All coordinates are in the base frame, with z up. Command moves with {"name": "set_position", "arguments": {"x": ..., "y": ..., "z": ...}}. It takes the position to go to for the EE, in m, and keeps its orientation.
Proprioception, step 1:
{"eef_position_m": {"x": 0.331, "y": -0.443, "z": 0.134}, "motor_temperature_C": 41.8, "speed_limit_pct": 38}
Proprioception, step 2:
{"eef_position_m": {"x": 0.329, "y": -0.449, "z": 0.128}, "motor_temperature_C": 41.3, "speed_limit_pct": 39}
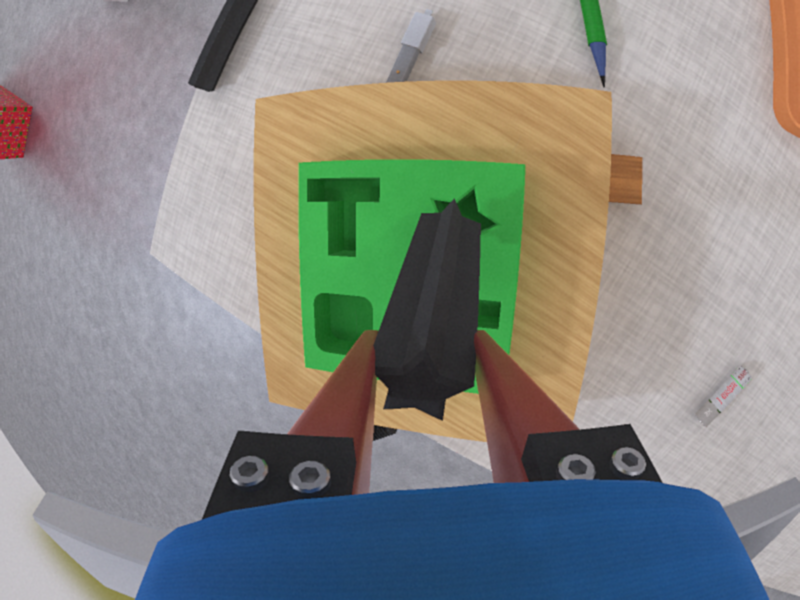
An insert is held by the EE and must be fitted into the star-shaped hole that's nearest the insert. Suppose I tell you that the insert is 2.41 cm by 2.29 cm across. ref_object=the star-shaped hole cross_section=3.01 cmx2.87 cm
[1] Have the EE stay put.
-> {"name": "set_position", "arguments": {"x": 0.329, "y": -0.449, "z": 0.128}}
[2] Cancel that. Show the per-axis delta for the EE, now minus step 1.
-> {"x": -0.002, "y": -0.006, "z": -0.006}
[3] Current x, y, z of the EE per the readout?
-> {"x": 0.329, "y": -0.449, "z": 0.128}
